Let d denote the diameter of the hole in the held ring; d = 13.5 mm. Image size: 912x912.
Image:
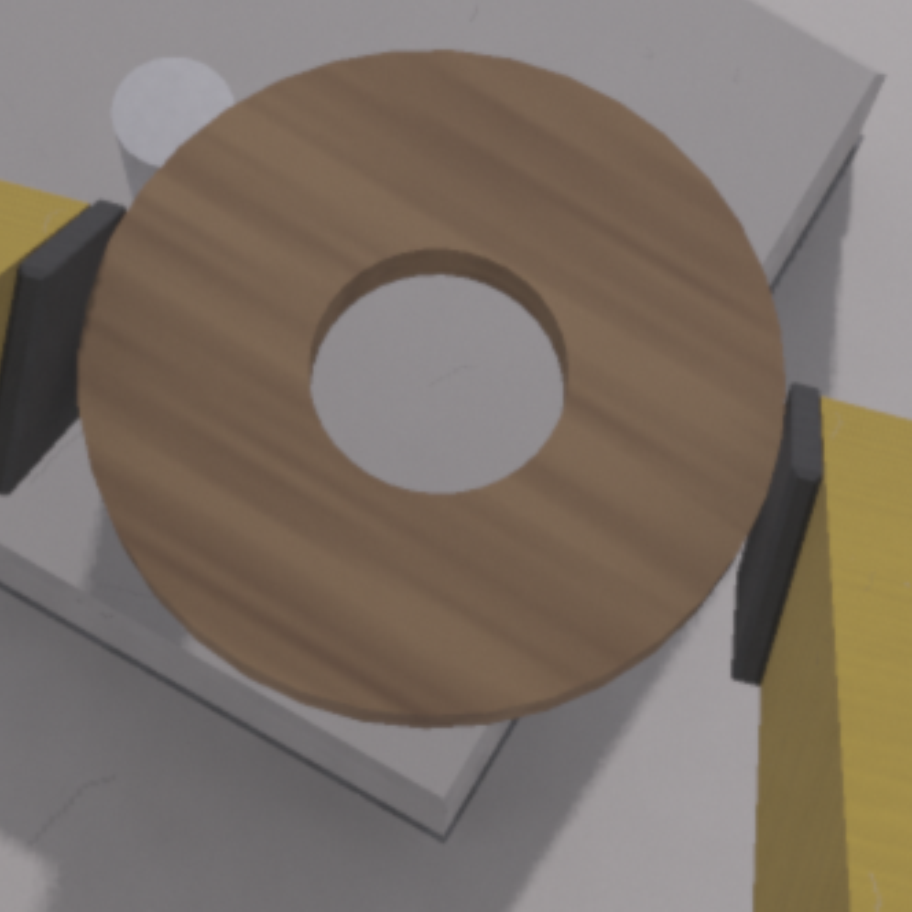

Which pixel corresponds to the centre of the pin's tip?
[173, 112]
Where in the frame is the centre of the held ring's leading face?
[438, 392]
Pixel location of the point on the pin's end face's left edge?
[111, 116]
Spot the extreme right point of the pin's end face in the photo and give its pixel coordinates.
[235, 108]
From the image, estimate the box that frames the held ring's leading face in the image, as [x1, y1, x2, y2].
[87, 81, 771, 727]
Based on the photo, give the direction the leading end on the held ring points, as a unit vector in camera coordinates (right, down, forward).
[-0.16, 0.29, 0.95]
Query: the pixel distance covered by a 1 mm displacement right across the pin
17.3
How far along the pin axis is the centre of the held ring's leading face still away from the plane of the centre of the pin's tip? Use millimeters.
10 mm
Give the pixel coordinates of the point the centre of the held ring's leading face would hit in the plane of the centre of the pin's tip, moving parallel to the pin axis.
[434, 446]
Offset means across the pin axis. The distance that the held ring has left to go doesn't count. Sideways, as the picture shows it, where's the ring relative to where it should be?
Too far right
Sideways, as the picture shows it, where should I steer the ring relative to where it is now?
Further left
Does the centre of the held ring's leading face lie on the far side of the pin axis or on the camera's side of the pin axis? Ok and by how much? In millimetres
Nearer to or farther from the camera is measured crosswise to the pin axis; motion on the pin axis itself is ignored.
camera's side, 22 mm
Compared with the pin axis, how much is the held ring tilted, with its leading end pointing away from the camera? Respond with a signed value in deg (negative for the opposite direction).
-0.3
